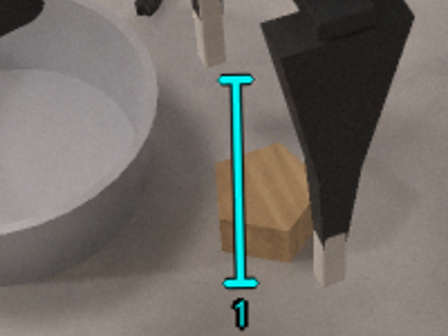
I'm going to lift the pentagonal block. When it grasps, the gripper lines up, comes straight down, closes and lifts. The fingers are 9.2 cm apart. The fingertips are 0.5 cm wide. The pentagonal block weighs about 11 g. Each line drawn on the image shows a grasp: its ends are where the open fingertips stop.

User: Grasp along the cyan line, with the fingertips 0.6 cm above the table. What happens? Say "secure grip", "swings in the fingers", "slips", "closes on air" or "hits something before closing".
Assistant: secure grip
